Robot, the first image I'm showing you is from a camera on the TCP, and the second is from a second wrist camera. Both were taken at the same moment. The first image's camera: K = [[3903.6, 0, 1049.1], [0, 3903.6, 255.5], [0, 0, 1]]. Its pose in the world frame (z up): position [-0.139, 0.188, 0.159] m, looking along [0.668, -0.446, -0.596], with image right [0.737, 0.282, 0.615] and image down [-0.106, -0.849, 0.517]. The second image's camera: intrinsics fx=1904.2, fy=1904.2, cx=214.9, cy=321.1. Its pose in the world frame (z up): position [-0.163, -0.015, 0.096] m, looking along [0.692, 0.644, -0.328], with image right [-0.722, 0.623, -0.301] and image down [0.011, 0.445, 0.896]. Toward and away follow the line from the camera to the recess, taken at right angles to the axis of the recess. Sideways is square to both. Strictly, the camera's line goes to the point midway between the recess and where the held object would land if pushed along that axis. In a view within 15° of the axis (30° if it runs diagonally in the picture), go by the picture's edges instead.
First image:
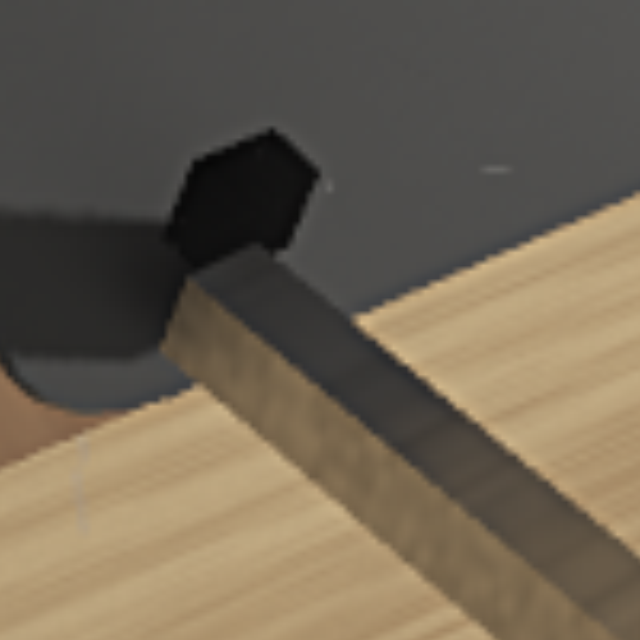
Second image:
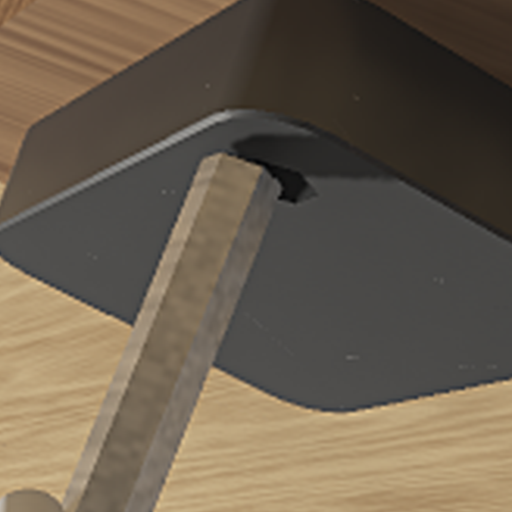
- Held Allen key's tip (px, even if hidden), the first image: (223,309)
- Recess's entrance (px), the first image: (241,204)
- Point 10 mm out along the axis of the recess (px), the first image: (349,316)
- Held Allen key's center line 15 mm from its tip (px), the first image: (416,471)
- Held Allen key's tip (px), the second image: (244,168)
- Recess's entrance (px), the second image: (275,182)
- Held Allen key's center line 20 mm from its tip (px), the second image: (163,367)
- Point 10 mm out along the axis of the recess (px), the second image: (243,277)
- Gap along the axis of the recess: 1.4 mm
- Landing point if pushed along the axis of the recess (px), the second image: (248,155)
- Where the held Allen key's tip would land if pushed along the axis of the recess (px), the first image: (209,294)

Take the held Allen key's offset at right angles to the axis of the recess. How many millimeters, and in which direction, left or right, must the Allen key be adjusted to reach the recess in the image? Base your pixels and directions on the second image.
3.1 mm, right

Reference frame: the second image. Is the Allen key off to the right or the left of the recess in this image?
The left

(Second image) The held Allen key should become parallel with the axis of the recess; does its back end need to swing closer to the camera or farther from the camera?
Closer

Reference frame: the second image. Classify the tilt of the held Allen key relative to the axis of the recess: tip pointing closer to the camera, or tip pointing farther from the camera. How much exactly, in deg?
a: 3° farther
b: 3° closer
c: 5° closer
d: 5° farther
c

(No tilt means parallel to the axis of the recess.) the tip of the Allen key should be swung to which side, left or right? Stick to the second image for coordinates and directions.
left

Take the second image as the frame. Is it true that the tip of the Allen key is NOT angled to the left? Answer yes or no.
yes

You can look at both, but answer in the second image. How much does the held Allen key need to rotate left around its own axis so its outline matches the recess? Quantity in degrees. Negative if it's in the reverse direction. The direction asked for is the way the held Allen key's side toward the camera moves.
0

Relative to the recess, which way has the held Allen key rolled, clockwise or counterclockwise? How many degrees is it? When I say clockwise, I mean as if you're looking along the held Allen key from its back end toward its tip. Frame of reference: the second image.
0°

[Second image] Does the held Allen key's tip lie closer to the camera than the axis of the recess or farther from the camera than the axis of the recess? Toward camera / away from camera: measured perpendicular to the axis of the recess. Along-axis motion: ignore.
Closer

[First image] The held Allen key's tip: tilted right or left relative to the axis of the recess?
Left

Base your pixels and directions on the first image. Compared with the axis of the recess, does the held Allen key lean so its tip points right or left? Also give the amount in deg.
5° left
